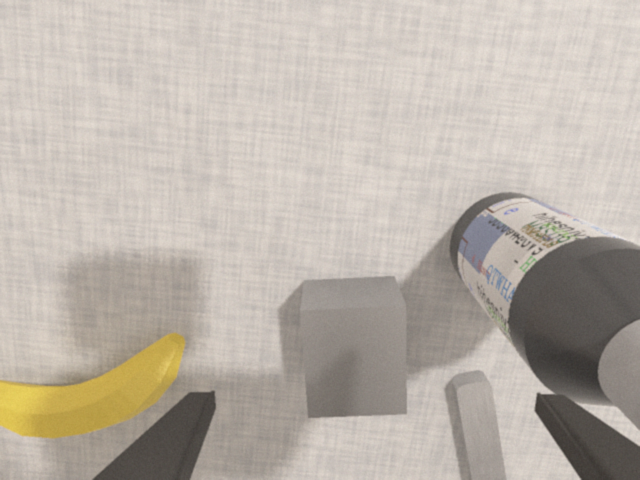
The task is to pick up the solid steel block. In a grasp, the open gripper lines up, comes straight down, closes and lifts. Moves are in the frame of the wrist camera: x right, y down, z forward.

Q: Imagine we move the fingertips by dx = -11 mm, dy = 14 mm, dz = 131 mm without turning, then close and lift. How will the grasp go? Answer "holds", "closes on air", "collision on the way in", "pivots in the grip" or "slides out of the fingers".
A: collision on the way in

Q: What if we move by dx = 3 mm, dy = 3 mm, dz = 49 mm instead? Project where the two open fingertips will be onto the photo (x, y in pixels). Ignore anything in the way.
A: (260, 357) and (473, 358)

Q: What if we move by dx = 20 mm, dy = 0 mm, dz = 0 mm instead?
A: (309, 399) and (630, 401)

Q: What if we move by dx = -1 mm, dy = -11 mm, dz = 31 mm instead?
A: (236, 322) and (478, 323)

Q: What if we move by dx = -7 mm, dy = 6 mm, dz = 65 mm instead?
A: (236, 353) and (427, 354)

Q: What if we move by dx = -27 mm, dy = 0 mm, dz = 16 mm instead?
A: (119, 377) and (394, 379)

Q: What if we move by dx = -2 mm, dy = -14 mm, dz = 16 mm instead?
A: (223, 320) and (498, 321)

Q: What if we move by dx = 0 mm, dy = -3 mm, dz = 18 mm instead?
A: (231, 363) and (502, 365)
